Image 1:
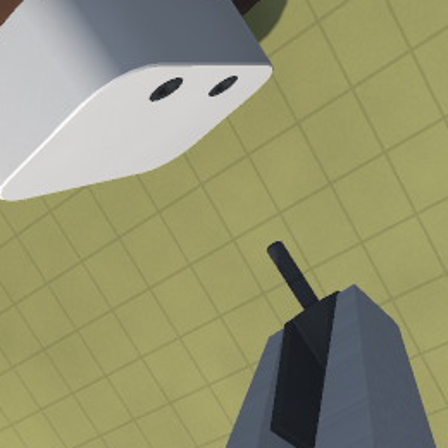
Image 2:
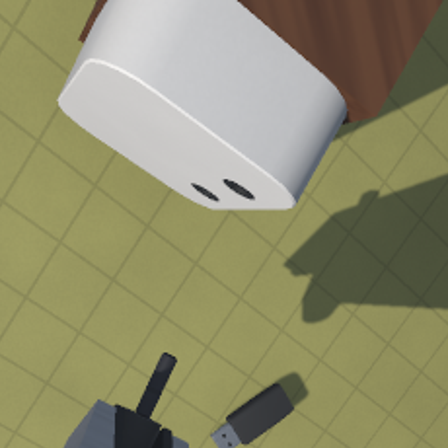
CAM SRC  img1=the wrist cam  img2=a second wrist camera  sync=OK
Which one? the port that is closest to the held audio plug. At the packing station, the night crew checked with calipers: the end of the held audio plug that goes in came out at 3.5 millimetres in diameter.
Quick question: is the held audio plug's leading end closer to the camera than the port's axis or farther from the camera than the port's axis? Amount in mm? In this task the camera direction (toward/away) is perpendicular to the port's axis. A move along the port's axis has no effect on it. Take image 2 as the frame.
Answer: 3 mm closer

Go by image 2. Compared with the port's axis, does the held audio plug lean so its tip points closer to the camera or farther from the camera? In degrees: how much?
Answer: 5 degrees farther

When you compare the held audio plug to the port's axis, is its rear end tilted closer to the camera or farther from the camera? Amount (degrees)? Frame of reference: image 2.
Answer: 5 degrees closer

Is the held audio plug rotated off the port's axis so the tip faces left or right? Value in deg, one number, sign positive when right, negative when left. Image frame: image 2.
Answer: -4

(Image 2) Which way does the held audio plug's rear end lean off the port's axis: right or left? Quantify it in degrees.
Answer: 4 degrees right

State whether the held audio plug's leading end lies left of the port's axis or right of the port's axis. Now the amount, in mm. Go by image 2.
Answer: 4 mm right
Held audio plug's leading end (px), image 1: (272, 244)
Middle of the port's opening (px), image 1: (166, 89)
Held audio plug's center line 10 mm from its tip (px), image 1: (301, 288)
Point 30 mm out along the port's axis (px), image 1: (256, 224)
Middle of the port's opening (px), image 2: (239, 189)
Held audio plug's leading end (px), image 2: (170, 354)
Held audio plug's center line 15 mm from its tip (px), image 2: (139, 420)
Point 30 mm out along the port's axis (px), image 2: (166, 322)
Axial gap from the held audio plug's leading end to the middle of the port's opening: 35 mm
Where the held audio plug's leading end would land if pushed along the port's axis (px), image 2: (257, 197)
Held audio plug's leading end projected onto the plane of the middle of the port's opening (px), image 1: (163, 80)
